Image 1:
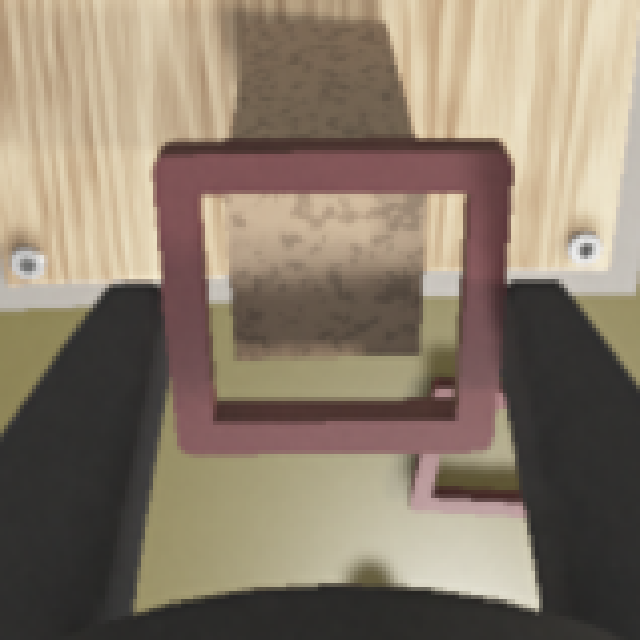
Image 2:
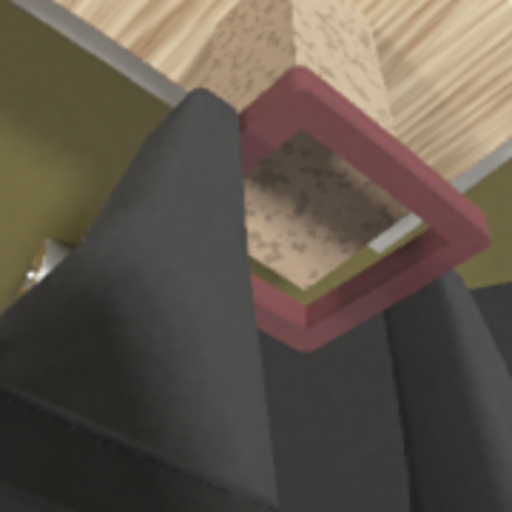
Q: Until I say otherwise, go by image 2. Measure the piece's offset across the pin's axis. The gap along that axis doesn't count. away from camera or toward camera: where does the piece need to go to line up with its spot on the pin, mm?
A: away from camera, 1.2 mm

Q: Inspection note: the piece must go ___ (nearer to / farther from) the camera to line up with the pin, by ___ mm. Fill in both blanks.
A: Farther from, 1.2 mm

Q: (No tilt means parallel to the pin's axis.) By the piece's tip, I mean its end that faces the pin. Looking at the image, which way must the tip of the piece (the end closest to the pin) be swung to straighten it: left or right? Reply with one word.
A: left

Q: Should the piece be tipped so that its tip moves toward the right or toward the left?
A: Its tip should move toward the left.

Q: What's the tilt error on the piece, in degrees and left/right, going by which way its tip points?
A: 2° right

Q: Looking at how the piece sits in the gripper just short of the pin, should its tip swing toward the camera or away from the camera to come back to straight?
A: Its tip should swing 4° away from the camera.

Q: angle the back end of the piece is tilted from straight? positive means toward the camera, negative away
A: -4°
